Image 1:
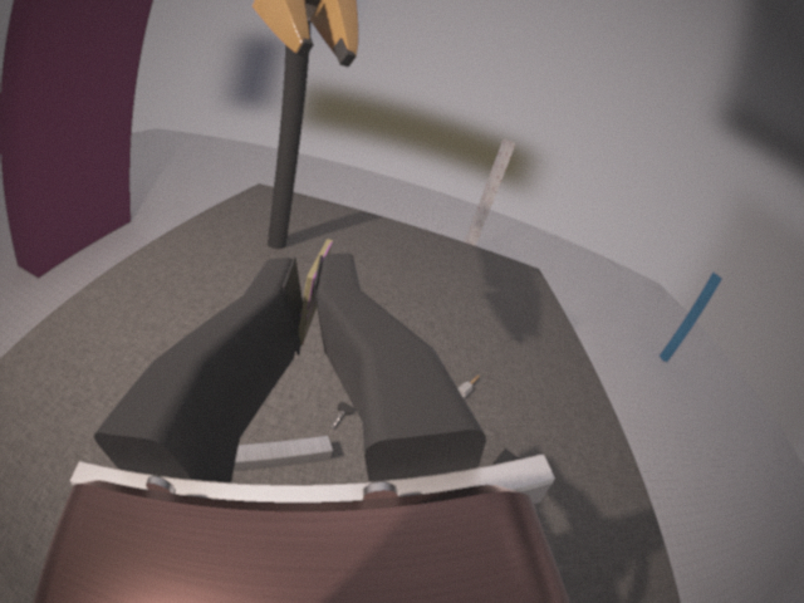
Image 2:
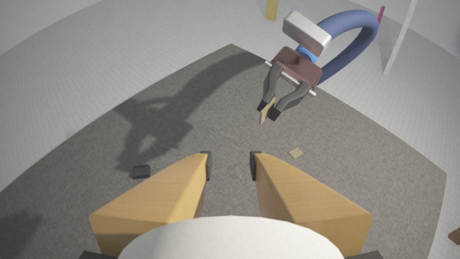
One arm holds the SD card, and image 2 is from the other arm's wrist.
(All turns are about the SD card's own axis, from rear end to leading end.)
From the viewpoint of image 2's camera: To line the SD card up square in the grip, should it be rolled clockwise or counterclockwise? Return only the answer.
Clockwise
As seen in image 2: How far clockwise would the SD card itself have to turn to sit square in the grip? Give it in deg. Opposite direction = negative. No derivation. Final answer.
16.9
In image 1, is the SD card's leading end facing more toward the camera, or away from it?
Away
